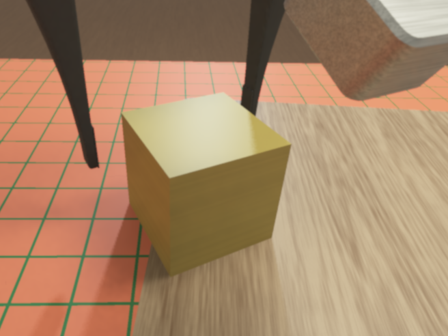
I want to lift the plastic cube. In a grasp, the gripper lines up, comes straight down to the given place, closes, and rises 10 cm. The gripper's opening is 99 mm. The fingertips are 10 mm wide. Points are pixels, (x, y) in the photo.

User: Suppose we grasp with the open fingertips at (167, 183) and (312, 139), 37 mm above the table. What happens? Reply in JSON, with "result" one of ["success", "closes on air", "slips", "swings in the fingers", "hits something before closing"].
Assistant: {"result": "hits something before closing"}
